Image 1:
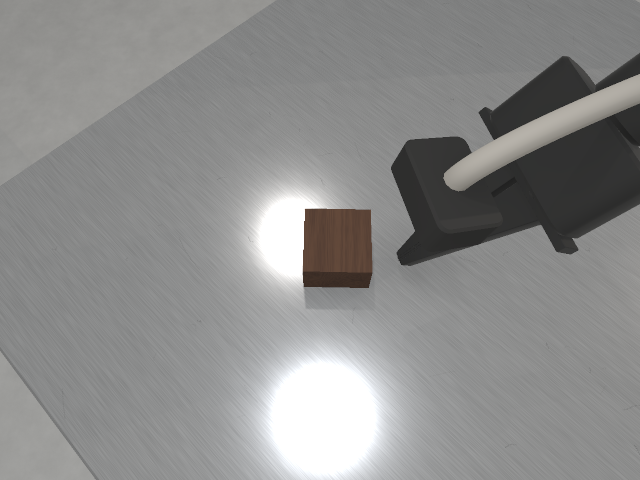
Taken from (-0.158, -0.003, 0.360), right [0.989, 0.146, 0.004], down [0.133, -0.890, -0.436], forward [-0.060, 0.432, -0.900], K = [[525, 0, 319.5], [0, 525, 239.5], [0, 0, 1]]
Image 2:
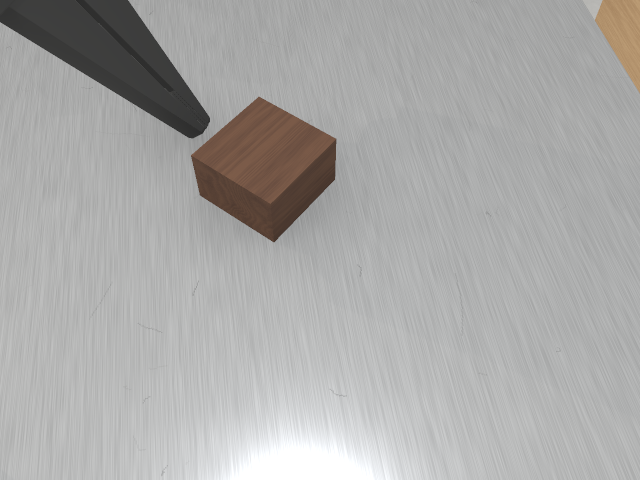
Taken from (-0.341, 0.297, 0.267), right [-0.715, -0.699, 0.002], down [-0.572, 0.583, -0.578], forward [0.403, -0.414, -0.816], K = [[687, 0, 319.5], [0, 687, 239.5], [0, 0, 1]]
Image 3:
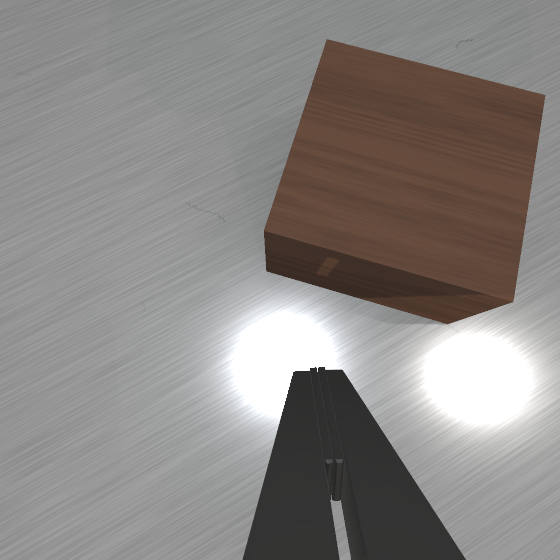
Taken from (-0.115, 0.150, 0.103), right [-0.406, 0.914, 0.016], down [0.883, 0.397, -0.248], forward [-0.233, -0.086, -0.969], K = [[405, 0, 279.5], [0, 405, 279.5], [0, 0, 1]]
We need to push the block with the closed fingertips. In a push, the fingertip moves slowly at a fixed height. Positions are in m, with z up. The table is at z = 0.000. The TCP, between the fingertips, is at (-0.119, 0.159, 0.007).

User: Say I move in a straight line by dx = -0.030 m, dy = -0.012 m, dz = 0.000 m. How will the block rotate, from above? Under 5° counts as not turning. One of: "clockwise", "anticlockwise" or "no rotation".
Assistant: clockwise
